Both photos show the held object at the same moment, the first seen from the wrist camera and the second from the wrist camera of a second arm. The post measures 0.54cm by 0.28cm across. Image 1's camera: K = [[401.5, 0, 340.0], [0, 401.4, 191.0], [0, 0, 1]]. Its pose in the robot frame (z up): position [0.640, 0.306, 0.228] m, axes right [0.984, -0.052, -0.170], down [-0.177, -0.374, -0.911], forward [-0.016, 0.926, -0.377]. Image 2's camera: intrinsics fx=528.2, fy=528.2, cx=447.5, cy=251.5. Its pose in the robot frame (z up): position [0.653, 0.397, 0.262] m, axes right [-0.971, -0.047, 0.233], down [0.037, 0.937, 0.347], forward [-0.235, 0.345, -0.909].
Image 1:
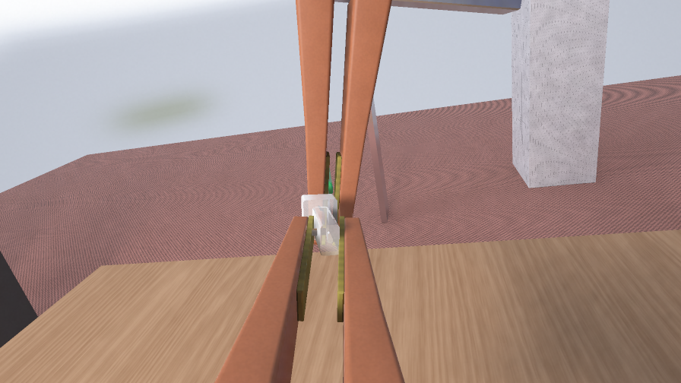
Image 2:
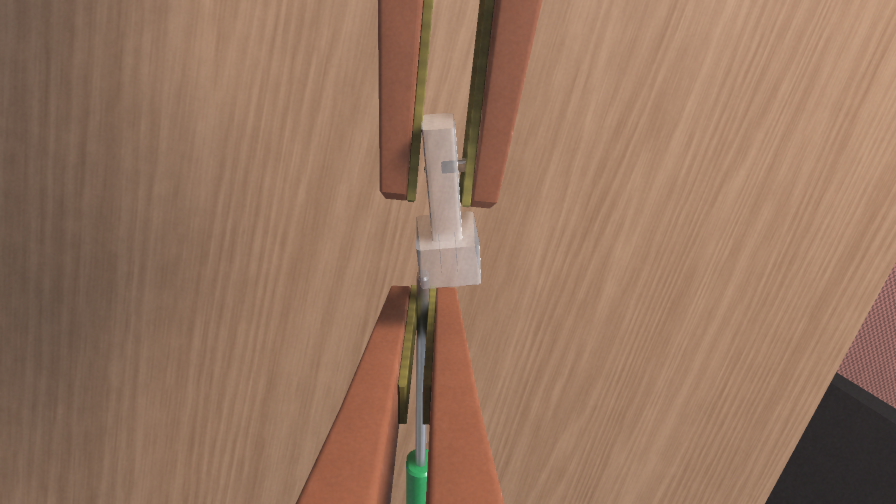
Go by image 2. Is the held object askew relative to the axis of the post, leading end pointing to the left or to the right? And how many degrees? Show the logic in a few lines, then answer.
Leading end at (449, 267)
20 mm back along its center line: (441, 172)
If it were straight, that would be at (452, 167)
The difference has a component of 10.9 px to the left
At about 5.55 px/mm, that's 10.9 / 5.55 = 2.0 mm
Its tail end leans asin(2.0 / 20) = 6° that way, so its leading end points to the right
Answer: Right, 6 degrees
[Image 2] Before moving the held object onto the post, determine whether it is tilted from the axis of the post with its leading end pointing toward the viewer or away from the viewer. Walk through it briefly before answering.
If it were straight, the held object would be seen about 66° from end-on
It's seen about 58° from end-on
Its tail end leans 66 - 58 = 8° toward the viewer, so its leading end points away from the viewer
Answer: Away
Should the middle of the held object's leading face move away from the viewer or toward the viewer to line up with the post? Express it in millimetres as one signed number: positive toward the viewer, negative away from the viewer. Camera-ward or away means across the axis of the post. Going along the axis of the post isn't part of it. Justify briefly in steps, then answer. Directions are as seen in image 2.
Image 2: leading end at (449, 267), post at (422, 273)
Image 1: leading end at (317, 213), post at (330, 237)
Let g be the gap along the axis, d the offset away from image 2's camera, and s the offset to the right in image 2
s ≈ 5.5 mm
In image 2 it looks 1.2 mm out along the axis: 0.91 g + 0.42 d - 0.01 s = 1.2
In image 1 it looks -9.1 mm out along the axis: 0.45 g + 0.89 d - 0.12 s = -9.1
Solving: g = 7.5 mm, d = -13.3 mm
Answer: -13.3
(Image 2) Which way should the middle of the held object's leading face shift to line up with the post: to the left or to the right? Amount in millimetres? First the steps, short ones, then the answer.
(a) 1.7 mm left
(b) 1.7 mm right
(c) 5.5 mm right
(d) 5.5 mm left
Leading end at (449, 267), post at (422, 273)
Gap along the axis ≈ 7.5 mm
Pushed straight on, it lands at (448, 301)
Its miss has a component of 25.9 px to the right
Scale that way ≈ 4.68 px/mm
Offset = 25.9 / 4.68 = 5.5 mm
Answer: d
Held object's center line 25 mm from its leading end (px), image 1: (327, 235)
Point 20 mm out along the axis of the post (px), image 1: (333, 264)
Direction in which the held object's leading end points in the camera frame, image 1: [-0.17, -0.21, 0.96]
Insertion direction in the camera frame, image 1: [-0.07, -0.34, 0.94]
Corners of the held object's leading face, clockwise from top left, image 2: (420, 252), (474, 247), (481, 285), (420, 290)
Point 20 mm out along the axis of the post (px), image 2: (423, 187)
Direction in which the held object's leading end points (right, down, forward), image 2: [0.07, 0.86, 0.50]
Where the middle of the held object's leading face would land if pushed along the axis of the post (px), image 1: (317, 205)
